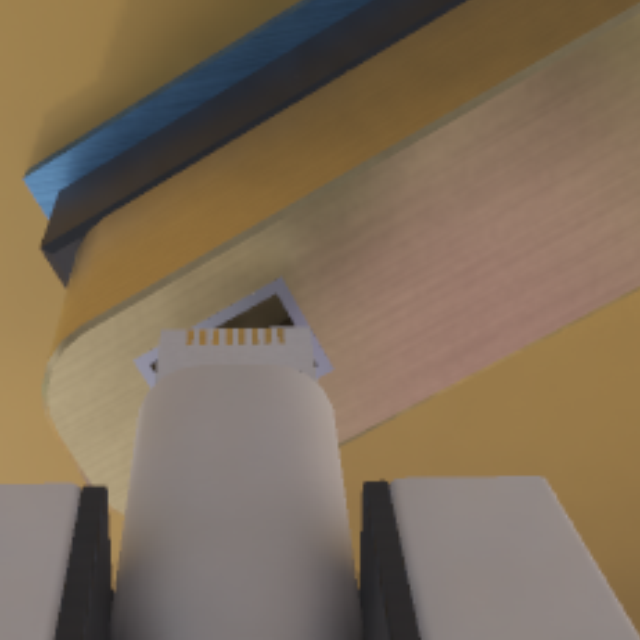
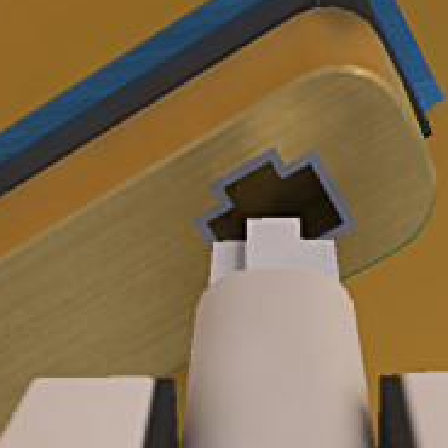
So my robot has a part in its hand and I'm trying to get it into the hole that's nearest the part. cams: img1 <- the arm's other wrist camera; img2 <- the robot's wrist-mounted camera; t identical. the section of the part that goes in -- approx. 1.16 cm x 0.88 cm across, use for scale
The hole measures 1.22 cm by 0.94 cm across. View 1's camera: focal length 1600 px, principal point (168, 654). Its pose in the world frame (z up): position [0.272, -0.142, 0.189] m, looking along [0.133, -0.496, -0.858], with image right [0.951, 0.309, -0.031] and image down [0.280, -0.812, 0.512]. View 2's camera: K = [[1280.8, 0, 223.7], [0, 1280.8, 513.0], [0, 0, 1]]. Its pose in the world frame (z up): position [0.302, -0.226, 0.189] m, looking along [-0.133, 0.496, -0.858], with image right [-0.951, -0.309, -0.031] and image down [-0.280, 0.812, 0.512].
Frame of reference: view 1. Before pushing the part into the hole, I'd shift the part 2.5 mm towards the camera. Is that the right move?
Not yet. That move goes the wrong way. Turn the part 29 deg counterclockwise, as seen from its tail end. Shift the part 2.5 mm away from the camera. Then slide it straight in.
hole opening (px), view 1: (233, 364)
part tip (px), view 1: (235, 367)
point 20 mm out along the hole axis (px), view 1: (234, 463)
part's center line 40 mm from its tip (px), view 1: (236, 616)
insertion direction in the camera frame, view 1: [0.03, -0.51, 0.86]
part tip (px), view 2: (273, 272)
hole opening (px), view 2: (275, 222)
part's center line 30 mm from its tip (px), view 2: (276, 408)
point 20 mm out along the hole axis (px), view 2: (275, 294)
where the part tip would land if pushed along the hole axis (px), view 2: (273, 246)
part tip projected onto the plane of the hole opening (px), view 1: (235, 335)
